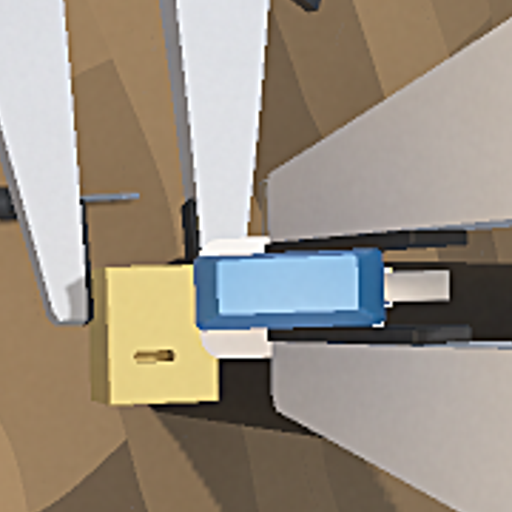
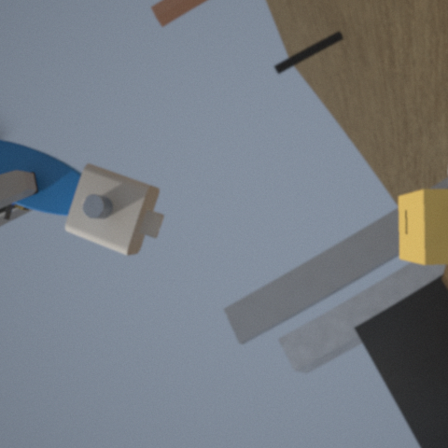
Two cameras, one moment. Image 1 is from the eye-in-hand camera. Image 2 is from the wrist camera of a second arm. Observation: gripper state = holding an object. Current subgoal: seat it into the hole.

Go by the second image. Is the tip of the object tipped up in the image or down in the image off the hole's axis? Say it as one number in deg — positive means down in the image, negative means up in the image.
20.4

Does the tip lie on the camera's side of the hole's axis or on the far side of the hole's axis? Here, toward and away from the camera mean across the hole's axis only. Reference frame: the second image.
camera's side

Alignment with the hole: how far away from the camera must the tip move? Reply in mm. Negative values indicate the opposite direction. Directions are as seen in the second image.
8.6

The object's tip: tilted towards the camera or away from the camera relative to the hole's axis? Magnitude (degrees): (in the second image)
0.6° away

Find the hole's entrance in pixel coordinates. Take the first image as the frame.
x=154, y=356

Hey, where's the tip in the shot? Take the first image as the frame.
x=291, y=300

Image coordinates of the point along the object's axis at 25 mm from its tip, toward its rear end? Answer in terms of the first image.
x=290, y=296

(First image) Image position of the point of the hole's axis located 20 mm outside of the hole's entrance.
x=186, y=359

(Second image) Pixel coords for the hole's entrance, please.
x=406, y=222

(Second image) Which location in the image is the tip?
x=160, y=226

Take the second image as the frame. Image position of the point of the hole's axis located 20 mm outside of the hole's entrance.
x=338, y=223

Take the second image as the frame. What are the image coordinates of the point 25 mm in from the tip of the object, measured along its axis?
x=80, y=197

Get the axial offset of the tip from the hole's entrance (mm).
68.9

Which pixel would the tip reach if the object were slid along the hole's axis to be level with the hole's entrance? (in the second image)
x=415, y=221

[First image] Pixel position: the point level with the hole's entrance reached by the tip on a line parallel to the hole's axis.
x=154, y=305

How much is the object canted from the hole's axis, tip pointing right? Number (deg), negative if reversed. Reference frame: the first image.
20.4
